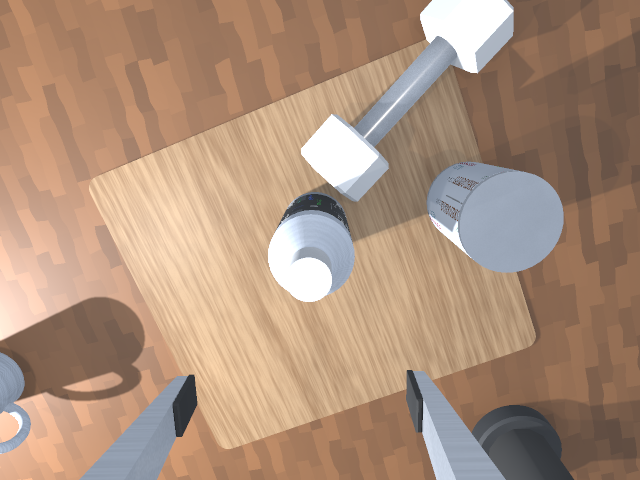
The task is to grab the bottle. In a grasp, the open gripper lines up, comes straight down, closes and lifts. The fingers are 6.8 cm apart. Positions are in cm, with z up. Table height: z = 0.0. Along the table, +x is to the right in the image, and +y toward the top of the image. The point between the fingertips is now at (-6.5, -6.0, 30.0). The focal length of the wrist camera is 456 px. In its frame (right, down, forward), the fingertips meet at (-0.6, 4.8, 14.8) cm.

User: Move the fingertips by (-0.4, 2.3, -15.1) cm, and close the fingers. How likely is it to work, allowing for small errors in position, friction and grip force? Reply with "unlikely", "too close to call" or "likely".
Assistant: unlikely

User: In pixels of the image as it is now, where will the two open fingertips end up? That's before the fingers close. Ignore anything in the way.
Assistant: (252, 226) and (359, 224)
